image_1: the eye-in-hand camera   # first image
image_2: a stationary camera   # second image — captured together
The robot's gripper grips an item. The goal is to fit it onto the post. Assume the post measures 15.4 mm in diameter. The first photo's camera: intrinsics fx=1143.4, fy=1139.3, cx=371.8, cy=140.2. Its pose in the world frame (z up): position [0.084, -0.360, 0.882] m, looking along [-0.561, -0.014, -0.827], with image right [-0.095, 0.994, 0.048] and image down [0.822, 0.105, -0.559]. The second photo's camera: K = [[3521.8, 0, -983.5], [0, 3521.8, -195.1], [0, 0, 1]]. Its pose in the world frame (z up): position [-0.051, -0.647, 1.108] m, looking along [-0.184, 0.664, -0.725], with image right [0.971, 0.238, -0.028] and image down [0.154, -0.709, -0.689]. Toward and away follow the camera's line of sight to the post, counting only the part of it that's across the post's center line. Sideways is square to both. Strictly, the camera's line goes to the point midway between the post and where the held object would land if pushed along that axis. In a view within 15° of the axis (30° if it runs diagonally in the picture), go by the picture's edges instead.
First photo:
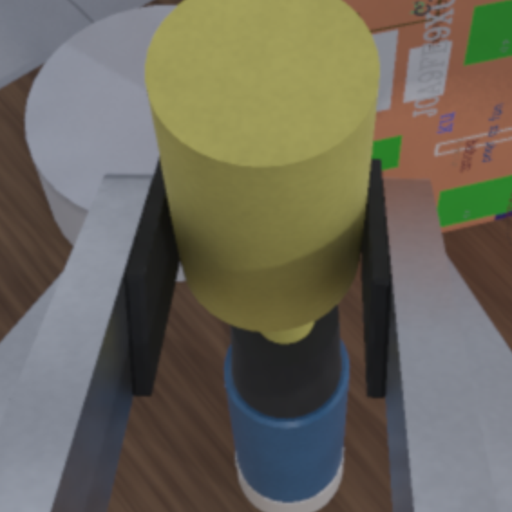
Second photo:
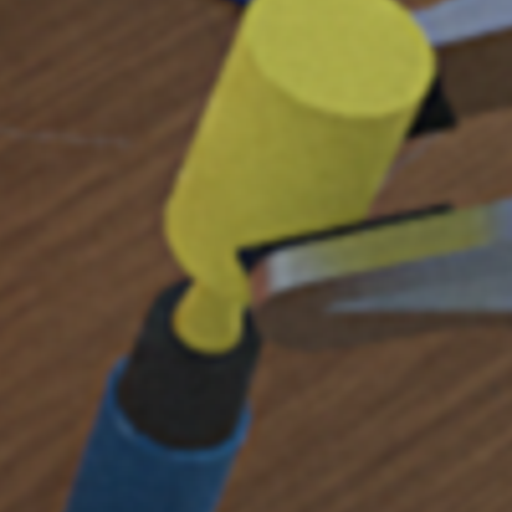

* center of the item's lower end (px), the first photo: (270, 249)
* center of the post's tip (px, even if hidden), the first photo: (283, 276)
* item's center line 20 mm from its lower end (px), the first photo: (267, 159)
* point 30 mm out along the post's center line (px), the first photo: (278, 136)
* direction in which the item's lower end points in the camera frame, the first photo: [-0.06, 0.52, 0.85]
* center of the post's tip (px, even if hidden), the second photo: (226, 272)
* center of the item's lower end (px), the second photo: (252, 238)
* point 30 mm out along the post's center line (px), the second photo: (284, 116)
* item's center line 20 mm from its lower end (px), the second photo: (299, 133)
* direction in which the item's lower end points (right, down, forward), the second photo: [-0.01, 0.69, 0.72]
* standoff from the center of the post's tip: 9 mm
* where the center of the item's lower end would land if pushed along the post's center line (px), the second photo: (235, 282)
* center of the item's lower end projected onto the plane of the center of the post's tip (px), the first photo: (272, 284)
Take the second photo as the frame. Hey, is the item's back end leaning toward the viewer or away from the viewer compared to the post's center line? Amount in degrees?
1° away
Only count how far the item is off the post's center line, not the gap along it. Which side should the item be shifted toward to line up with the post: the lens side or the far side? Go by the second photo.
the far side
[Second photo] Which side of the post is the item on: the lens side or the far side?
the lens side
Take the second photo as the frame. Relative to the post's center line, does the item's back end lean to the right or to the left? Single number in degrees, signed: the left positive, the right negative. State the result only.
-2
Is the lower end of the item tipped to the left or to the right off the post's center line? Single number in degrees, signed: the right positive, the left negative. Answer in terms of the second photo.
-2
